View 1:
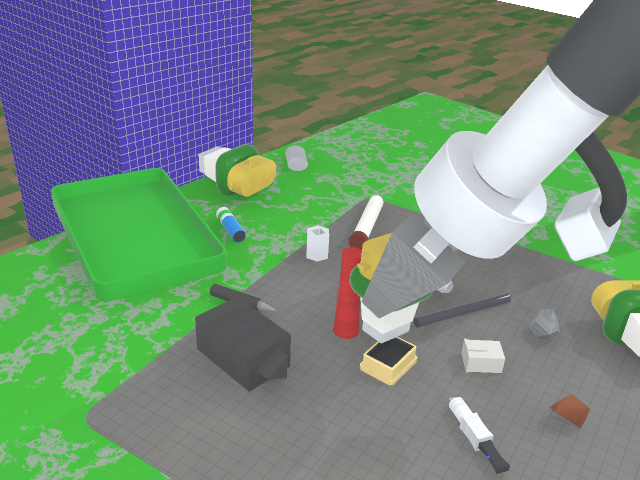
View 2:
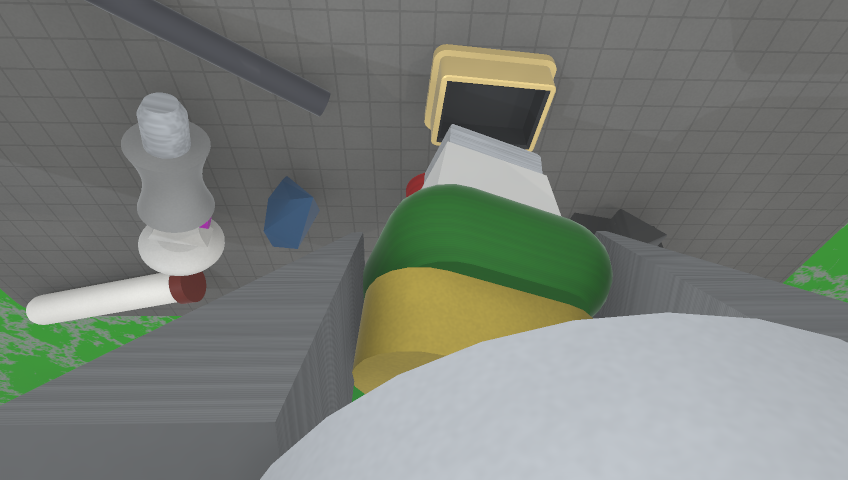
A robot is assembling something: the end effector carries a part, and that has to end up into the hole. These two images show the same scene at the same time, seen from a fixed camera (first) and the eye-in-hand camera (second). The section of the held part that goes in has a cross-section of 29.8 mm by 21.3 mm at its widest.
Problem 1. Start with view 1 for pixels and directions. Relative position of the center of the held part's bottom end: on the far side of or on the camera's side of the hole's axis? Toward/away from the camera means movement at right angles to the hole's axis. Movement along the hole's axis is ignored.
far side

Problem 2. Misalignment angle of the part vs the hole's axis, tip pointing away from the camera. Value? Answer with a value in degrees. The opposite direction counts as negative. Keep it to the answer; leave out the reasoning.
-5.2

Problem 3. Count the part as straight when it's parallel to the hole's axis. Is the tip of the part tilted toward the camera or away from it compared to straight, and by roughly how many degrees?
Toward the camera, 5.2°

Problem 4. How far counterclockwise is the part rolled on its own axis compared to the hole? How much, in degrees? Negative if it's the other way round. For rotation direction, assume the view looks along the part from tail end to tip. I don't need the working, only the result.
-13.8

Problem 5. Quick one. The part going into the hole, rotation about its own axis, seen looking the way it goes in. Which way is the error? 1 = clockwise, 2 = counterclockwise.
1

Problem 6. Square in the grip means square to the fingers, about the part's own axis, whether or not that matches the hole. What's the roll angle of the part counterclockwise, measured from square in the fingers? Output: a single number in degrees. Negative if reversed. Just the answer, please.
-19.8

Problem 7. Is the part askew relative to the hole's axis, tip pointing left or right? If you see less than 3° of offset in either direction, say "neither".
neither

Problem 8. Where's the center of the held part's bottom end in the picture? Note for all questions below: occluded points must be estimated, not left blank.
[385, 331]

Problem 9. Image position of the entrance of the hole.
[390, 350]

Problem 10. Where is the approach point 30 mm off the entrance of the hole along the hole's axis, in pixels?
[394, 319]

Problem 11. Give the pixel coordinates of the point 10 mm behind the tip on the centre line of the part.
[387, 320]

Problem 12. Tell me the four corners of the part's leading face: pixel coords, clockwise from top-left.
[363, 330], [389, 319], [407, 331], [381, 343]

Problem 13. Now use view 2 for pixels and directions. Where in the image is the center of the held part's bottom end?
[481, 161]

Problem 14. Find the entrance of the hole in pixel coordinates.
[490, 117]

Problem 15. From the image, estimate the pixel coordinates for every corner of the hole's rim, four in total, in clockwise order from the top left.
[450, 84], [546, 93], [526, 147], [439, 139]

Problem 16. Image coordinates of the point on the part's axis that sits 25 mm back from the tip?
[481, 222]

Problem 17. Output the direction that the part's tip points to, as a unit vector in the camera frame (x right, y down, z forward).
[0.07, -0.79, 0.61]

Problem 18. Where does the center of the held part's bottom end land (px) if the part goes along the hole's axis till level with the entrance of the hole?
[477, 135]

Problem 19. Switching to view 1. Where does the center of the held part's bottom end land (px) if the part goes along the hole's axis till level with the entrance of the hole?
[384, 344]
